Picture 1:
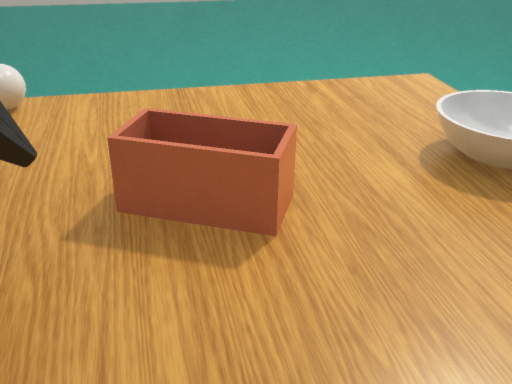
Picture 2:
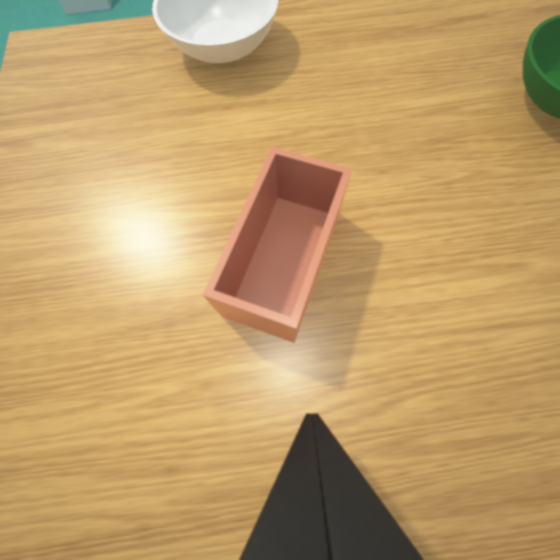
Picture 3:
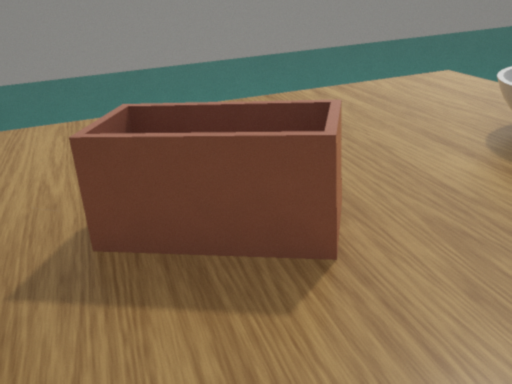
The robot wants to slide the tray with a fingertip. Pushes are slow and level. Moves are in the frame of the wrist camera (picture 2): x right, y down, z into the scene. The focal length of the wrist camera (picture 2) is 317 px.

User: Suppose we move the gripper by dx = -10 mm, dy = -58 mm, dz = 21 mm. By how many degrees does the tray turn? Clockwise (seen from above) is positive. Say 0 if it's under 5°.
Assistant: 0

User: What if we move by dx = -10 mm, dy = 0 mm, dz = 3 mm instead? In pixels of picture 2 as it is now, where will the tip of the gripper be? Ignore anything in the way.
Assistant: (289, 415)
